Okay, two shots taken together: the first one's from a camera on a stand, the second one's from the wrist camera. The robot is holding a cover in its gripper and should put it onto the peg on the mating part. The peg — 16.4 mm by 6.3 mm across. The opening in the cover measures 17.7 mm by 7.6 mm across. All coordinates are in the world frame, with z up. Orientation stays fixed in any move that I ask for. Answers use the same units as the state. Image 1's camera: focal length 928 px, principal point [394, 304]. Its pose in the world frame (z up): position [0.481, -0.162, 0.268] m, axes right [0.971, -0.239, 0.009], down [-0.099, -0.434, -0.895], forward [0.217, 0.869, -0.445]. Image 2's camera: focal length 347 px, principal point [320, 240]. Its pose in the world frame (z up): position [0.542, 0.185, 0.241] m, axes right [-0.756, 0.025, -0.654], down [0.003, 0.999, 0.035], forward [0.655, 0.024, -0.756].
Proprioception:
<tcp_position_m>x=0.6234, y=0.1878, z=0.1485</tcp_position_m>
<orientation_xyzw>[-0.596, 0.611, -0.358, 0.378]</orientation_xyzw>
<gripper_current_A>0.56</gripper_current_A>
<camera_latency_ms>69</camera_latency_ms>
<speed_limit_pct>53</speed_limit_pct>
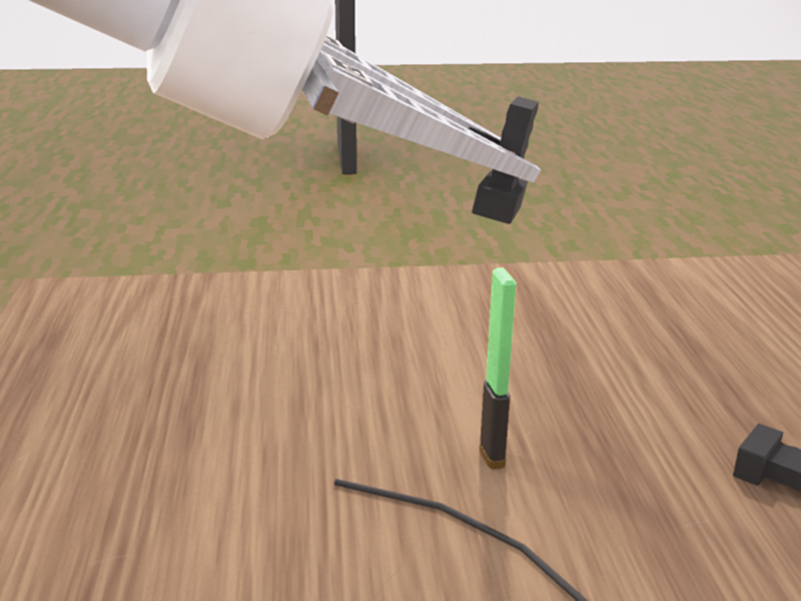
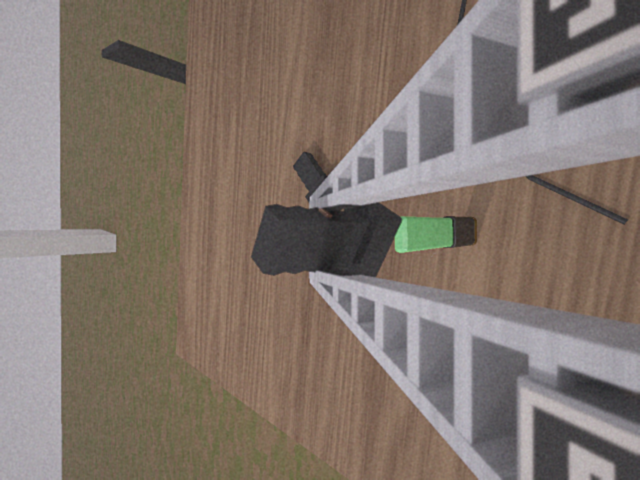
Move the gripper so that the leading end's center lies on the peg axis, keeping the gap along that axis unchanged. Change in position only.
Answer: x=0.0050, y=-0.0015, z=0.0000
